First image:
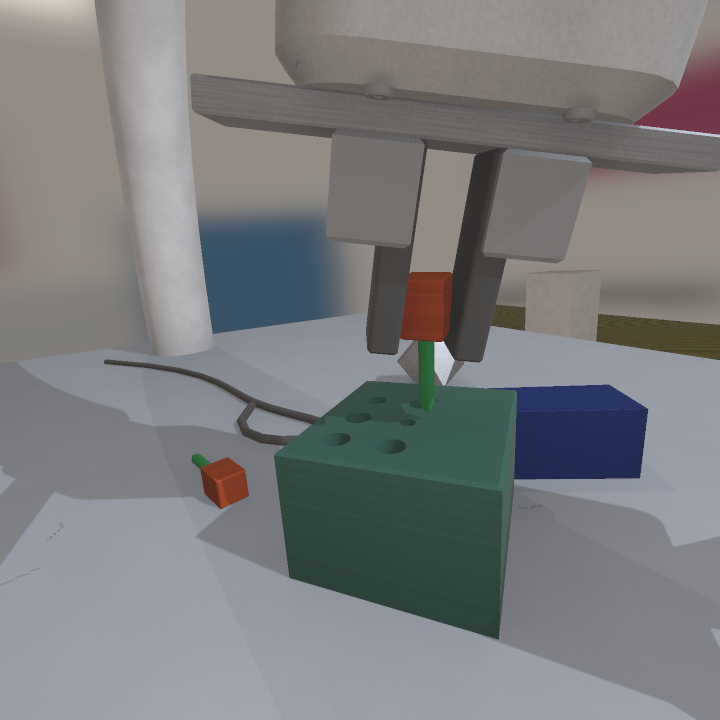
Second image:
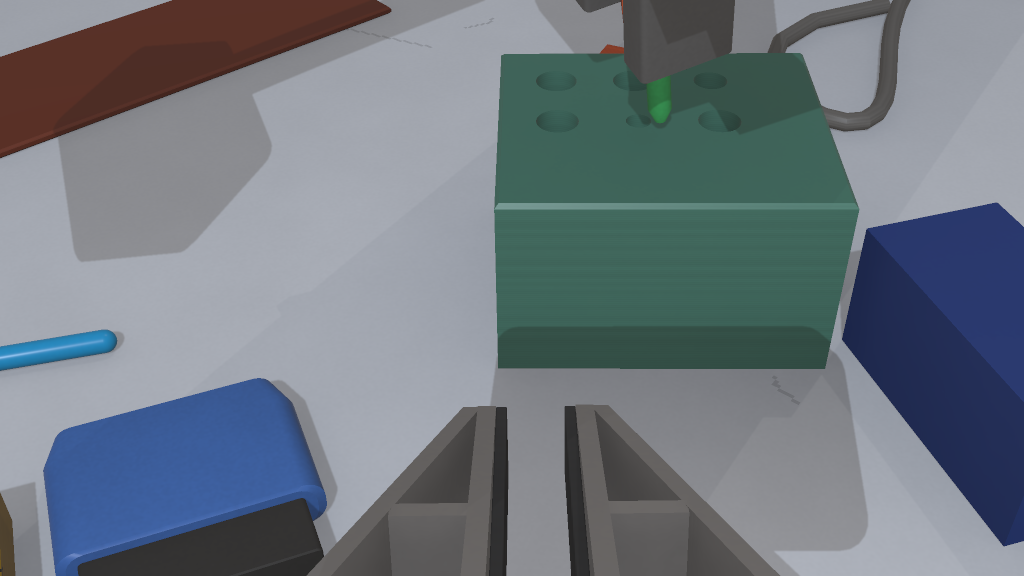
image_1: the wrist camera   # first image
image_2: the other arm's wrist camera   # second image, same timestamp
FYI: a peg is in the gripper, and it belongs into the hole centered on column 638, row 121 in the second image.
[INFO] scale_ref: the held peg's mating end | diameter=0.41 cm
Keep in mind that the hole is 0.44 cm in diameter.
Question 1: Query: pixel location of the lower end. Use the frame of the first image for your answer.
(426, 409)
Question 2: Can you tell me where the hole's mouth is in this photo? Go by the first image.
(407, 422)
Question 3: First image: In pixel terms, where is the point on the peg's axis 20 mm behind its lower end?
(426, 338)
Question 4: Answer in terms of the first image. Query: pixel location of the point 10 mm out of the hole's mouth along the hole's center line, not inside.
(406, 386)
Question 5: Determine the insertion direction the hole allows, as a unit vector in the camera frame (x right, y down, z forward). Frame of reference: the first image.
[0.06, 0.97, 0.25]
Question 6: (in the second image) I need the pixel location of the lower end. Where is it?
(660, 119)
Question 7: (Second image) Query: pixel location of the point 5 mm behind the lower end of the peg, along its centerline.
(659, 95)
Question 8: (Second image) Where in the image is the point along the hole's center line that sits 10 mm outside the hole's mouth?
(641, 70)
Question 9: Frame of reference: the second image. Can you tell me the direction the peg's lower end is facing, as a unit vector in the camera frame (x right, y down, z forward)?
[0.13, 0.74, 0.66]
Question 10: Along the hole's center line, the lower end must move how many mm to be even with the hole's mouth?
2.9 mm
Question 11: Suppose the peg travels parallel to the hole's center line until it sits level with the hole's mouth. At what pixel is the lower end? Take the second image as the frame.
(659, 134)
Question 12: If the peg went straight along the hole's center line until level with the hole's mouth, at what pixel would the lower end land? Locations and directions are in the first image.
(427, 419)
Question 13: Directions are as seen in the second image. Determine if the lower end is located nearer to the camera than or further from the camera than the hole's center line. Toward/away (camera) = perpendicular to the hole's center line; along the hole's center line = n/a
Nearer
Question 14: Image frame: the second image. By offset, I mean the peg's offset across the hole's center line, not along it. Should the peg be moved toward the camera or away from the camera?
away from the camera
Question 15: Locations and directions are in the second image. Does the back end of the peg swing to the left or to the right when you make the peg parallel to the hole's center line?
Right
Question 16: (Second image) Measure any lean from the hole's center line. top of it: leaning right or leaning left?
left
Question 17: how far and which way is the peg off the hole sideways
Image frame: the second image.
3.8 mm right
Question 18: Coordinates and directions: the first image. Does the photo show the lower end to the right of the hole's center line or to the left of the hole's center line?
Right
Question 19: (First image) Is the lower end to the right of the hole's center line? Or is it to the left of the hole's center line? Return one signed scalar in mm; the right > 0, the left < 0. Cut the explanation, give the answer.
5.2
